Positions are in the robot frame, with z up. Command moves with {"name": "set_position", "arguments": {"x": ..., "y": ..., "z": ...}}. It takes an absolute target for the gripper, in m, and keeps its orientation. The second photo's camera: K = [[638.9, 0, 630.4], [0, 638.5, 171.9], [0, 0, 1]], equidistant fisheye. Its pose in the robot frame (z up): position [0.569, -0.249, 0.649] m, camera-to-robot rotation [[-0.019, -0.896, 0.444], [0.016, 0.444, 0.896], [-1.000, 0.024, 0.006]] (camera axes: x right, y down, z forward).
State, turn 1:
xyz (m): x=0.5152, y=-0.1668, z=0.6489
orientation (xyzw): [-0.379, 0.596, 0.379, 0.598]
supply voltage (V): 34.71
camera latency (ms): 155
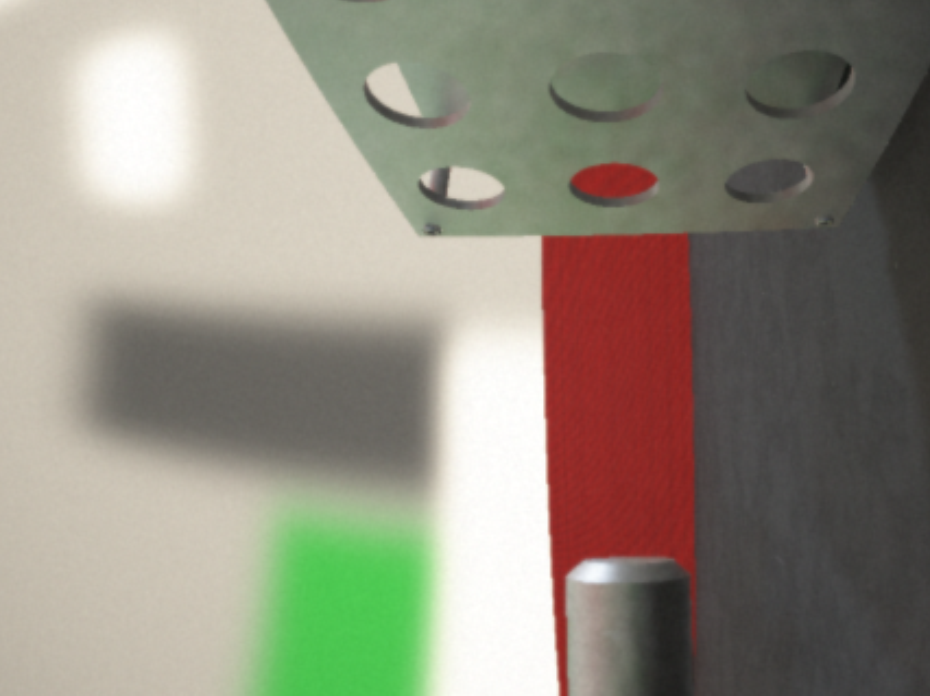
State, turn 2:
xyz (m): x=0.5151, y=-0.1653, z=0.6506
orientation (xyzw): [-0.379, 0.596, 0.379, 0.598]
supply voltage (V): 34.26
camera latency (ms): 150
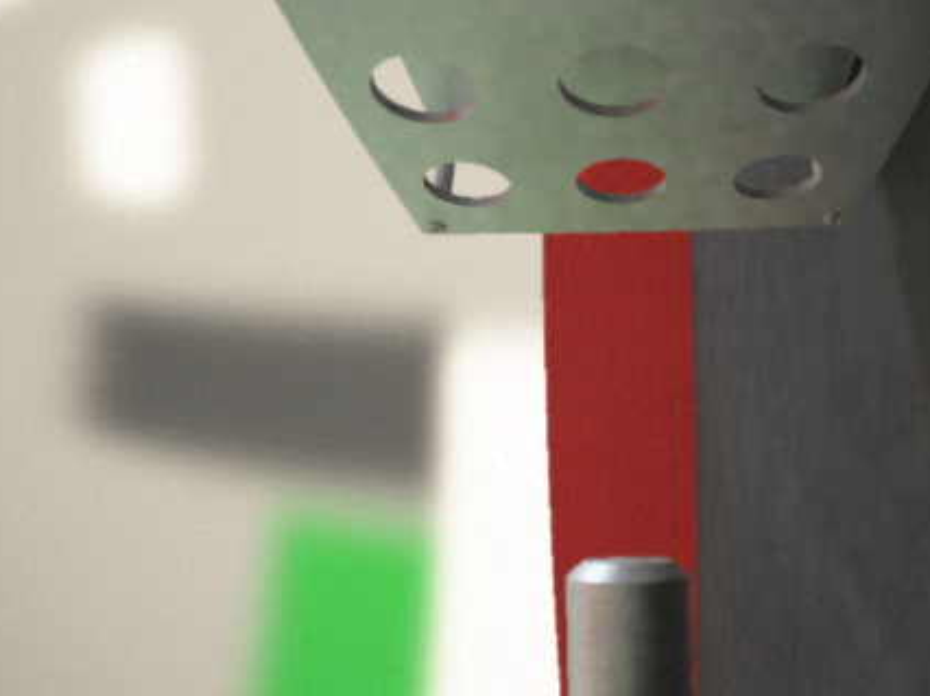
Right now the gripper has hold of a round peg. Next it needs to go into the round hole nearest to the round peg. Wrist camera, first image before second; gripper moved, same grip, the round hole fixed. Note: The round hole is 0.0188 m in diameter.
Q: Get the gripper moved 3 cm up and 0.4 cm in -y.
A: {"name": "set_position", "arguments": {"x": 0.5151, "y": -0.1693, "z": 0.6806}}

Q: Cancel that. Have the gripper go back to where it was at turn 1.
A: {"name": "set_position", "arguments": {"x": 0.5152, "y": -0.1668, "z": 0.6489}}

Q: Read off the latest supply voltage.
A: 34.26 V

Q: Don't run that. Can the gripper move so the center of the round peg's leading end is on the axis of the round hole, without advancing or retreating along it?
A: {"name": "set_position", "arguments": {"x": 0.5151, "y": -0.1653, "z": 0.6515}}
